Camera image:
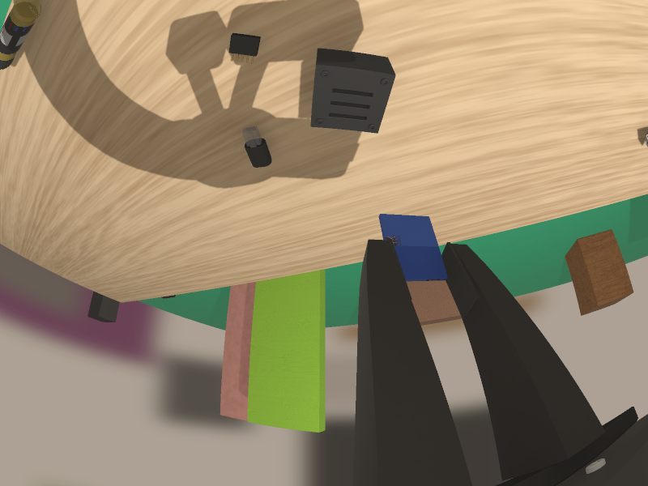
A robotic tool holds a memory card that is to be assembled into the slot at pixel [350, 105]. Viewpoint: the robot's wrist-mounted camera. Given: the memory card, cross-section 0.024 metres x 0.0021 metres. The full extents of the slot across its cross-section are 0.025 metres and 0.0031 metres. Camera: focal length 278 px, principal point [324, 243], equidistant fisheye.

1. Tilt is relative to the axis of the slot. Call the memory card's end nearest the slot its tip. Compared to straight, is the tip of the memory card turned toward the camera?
No
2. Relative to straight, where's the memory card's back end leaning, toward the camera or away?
It's leaning toward the camera.
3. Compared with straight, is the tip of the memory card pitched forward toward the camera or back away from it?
The tip is pitched back away from the camera.
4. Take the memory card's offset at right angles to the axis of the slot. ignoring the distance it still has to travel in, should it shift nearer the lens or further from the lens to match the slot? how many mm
nearer the lens, 6 mm
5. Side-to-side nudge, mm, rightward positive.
-19 mm
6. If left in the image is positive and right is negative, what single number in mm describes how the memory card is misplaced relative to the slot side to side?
-19 mm
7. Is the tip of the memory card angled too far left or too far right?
Too far left
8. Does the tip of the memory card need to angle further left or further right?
Further right
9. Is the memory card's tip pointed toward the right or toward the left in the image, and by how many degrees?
Toward the left, 4°
